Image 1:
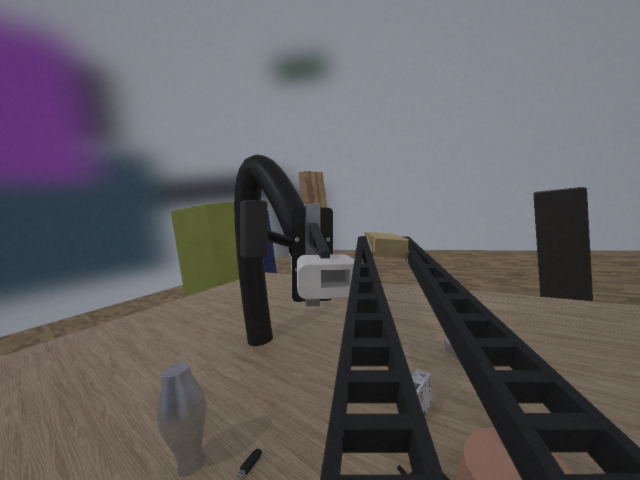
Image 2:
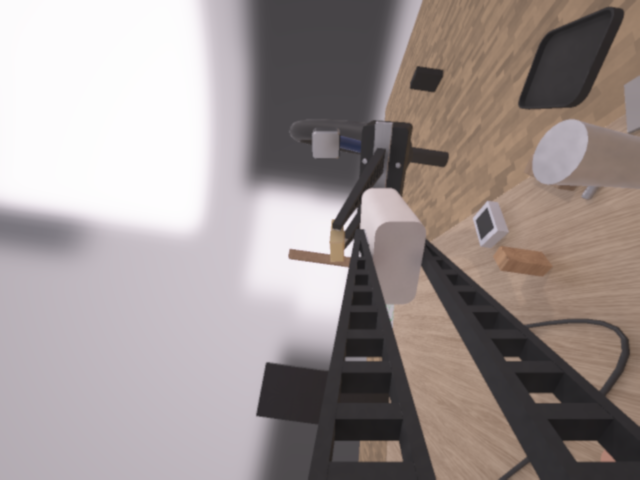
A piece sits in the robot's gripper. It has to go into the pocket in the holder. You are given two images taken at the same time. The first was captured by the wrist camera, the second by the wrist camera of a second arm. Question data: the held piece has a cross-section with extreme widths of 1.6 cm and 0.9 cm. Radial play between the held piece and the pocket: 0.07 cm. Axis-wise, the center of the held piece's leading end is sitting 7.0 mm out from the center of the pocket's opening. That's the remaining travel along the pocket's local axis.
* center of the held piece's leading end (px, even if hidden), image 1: (377, 240)
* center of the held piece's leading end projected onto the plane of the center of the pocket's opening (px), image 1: (374, 239)
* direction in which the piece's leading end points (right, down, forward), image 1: [-0.01, -0.06, 1.00]
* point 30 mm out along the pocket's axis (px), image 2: (368, 206)
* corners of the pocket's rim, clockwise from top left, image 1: (321, 270), (350, 269), (350, 287), (320, 287)
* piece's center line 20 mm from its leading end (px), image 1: (385, 245)
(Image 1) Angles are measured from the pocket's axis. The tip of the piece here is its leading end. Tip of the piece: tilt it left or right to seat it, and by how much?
Left by 7°
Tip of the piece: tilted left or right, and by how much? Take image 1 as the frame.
Right by 7°
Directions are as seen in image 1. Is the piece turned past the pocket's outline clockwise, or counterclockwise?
clockwise
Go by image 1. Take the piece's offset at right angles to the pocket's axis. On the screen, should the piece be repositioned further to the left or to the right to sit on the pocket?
It should be repositioned further to the left.
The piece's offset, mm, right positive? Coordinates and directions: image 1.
23.2 mm
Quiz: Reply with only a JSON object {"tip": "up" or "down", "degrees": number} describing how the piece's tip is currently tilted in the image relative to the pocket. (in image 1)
{"tip": "up", "degrees": 3}
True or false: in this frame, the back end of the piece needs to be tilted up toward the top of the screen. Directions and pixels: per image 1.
True
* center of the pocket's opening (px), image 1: (335, 278)
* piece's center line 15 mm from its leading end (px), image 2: (337, 239)
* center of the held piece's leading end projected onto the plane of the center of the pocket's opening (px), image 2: (337, 258)
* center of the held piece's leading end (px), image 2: (336, 252)
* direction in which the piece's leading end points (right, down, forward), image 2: [-0.06, 0.52, -0.85]
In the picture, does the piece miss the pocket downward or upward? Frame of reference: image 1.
It misses upward in the picture.
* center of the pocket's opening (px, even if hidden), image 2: (375, 224)
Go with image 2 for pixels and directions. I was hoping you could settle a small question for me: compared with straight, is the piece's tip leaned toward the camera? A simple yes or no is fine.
No
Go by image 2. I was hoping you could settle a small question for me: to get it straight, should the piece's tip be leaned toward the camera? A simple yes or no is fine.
Yes
